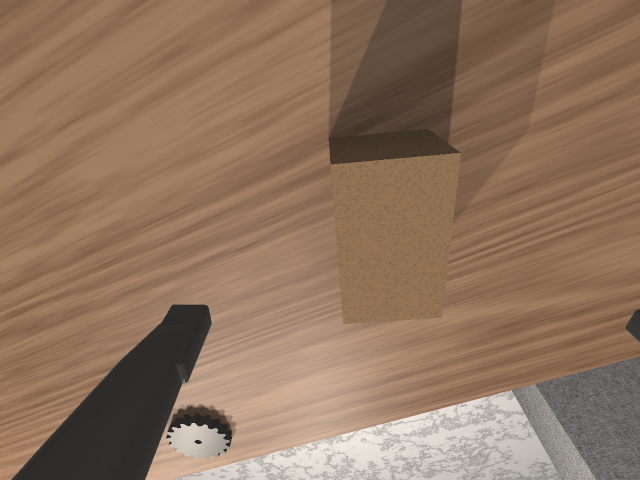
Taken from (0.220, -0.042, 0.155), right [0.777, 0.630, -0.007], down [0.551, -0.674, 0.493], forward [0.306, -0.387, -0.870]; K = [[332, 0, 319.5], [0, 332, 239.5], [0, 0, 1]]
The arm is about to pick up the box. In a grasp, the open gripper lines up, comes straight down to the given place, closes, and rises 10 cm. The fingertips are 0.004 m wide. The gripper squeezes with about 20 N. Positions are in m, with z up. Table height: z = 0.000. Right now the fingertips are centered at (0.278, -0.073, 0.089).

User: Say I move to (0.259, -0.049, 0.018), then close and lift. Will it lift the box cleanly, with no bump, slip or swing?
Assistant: No
